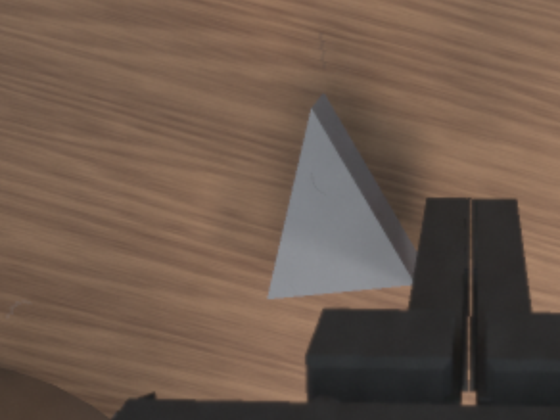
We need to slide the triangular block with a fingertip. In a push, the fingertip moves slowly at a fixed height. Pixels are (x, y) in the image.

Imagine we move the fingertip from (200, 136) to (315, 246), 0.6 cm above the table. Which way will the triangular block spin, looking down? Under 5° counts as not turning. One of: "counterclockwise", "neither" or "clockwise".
counterclockwise
